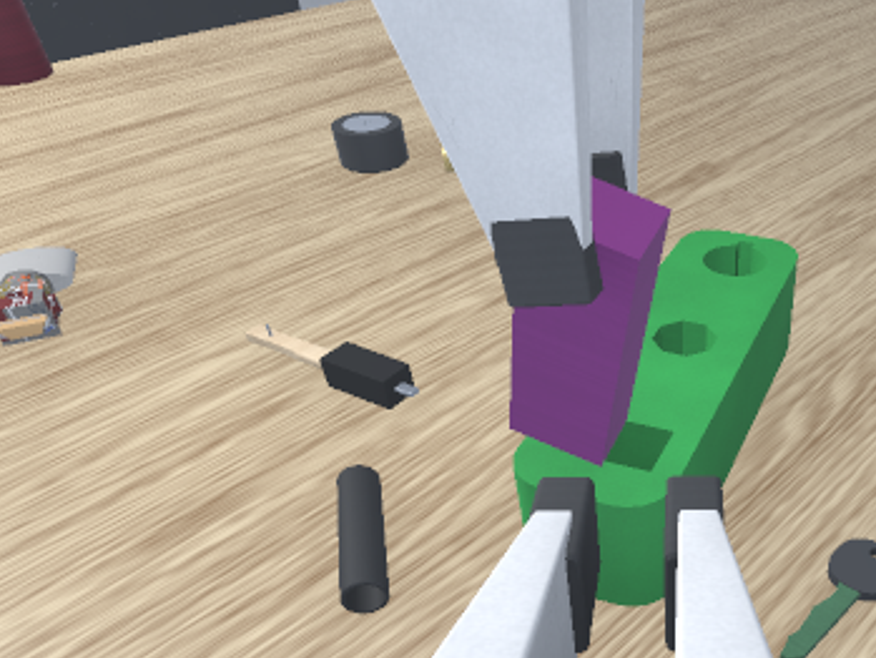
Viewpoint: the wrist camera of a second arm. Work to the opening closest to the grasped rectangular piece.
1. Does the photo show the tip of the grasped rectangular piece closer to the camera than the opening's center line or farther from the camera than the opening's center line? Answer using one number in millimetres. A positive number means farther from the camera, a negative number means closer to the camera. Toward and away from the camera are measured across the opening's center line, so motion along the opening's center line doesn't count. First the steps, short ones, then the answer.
Tip at (569, 423), opening at (617, 440)
Gap along the axis ≈ 10.8 mm
Pushed straight in, it lands at (573, 459)
Its miss has a component of 15.1 px closer to the camera
Scale that way ≈ 2.57 px/mm
Offset = 15.1 / 2.57 = 5.9 mm
Final answer: -5.9
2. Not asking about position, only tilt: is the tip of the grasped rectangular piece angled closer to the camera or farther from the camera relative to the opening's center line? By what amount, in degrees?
Farther, 15°
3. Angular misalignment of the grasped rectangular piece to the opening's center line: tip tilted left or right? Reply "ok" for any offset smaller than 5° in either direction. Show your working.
Tip at (569, 423)
50 mm back along its center line: (589, 259)
If it were straight, that would be at (547, 218)
The difference has a component of 39.2 px right
At about 5.3 px/mm, that's 39.2 / 5.3 = 7.4 mm
Its rear end leans asin(7.4 / 50) = 9° that way, so its tip points left
Final answer: Left
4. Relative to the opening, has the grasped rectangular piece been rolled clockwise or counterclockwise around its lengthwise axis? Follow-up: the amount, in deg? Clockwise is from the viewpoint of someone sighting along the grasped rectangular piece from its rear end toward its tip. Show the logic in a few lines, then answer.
Across its tip, its midline runs from (524, 405) to (614, 442)
Matched to the opening, that would run from (524, 405) to (614, 442)
So it's rolled about 0°
Final answer: 0°
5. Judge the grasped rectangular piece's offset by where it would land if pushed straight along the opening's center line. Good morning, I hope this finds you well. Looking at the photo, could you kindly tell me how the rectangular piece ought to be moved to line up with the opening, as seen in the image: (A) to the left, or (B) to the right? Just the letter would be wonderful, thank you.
B
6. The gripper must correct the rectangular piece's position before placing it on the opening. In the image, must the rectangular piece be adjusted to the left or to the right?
To the right
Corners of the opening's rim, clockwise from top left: (587, 412), (674, 431), (650, 471), (559, 450)
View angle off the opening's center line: 51°
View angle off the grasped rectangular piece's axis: 38°
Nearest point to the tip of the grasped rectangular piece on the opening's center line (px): (615, 405)
